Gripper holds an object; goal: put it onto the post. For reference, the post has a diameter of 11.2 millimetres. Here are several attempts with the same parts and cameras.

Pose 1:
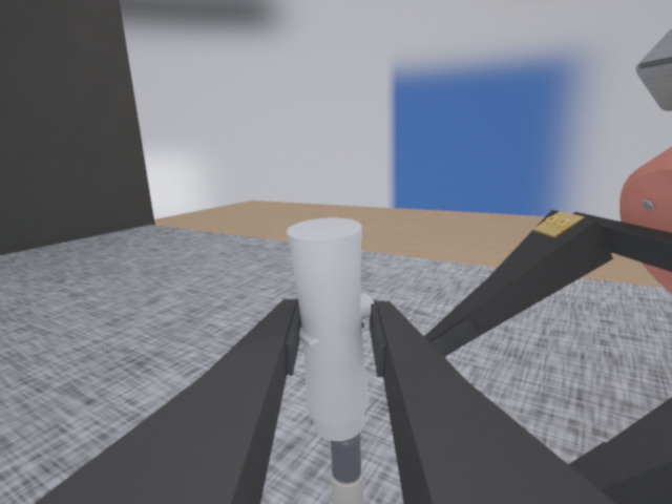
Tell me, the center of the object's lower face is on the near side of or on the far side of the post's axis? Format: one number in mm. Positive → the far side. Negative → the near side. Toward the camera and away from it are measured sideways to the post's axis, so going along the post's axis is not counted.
-2

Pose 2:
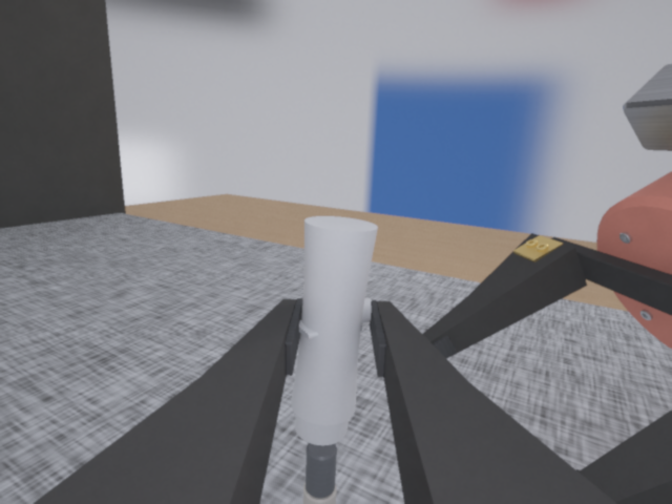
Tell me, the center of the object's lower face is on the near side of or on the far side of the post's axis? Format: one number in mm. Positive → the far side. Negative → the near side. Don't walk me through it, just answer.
-3

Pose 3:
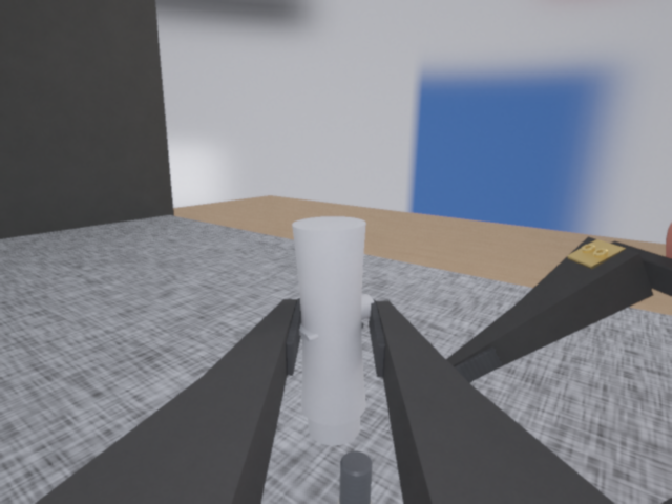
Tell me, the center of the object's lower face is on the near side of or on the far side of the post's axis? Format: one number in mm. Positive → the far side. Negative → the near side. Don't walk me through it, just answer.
3

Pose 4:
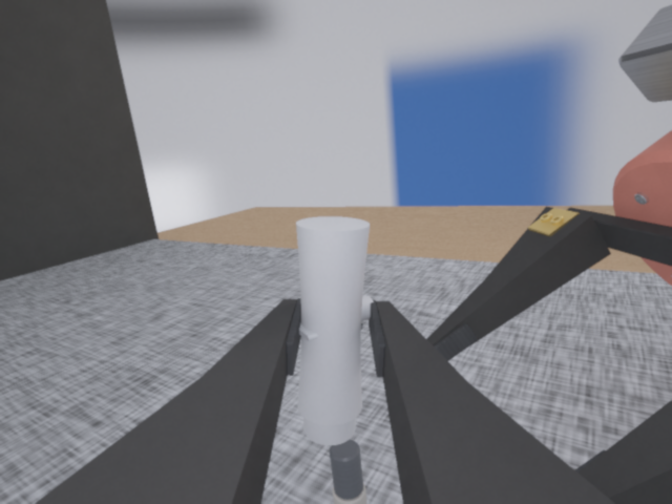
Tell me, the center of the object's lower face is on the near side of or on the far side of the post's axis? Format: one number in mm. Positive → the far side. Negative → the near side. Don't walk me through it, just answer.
-2

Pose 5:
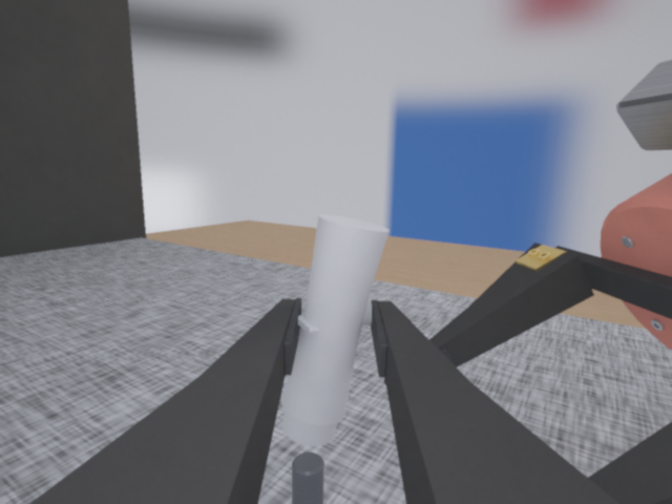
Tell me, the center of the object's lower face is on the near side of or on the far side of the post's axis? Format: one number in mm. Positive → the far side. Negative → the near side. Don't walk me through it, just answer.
0

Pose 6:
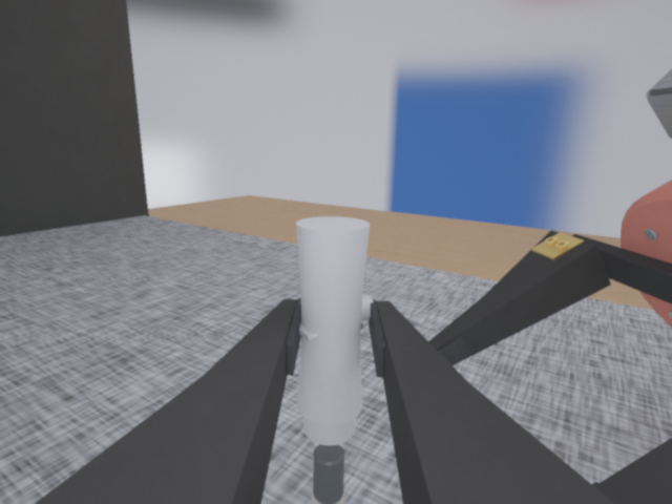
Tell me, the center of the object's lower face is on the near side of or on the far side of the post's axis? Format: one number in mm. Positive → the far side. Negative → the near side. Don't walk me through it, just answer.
0

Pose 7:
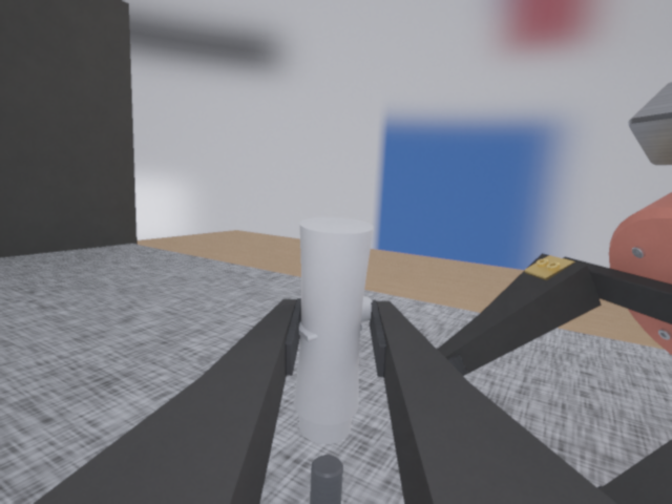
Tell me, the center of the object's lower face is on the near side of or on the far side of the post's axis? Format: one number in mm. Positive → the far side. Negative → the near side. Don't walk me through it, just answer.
4

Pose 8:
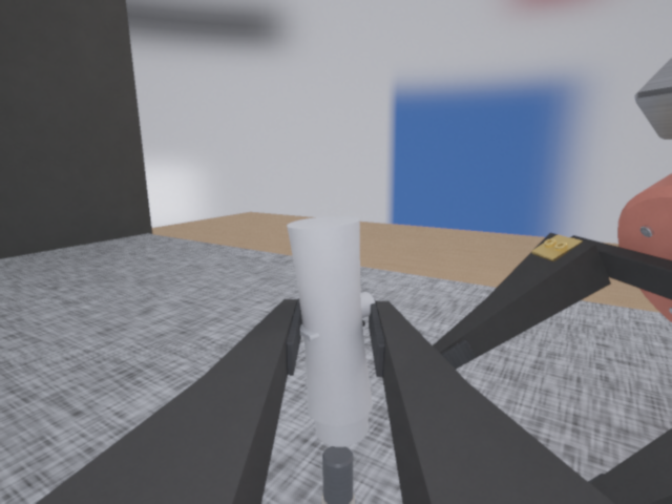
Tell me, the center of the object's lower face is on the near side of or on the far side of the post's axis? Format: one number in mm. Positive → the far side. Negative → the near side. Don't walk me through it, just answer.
-3
